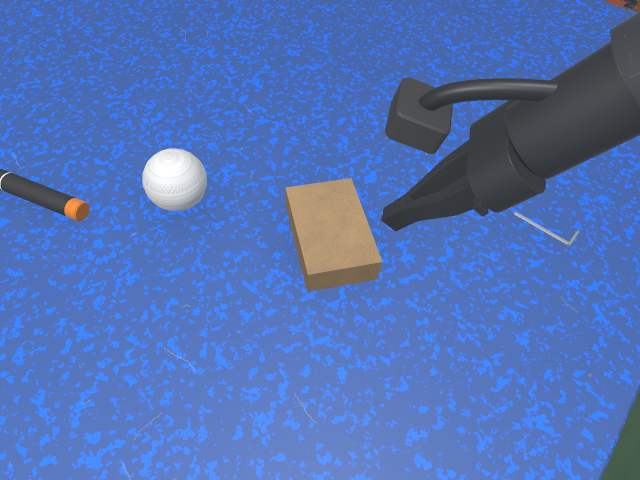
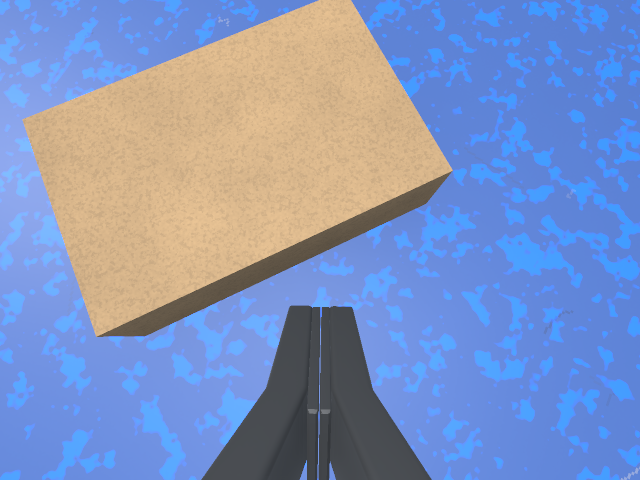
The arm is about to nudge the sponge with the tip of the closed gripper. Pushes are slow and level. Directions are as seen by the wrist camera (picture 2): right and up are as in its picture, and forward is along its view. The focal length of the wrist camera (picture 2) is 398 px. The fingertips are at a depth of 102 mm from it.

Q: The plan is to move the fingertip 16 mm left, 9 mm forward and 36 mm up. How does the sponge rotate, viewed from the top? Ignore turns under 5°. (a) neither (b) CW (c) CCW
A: a

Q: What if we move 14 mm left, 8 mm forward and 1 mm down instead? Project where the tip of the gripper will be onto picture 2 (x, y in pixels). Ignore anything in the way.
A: (271, 336)

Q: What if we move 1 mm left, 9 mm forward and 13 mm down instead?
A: (315, 376)
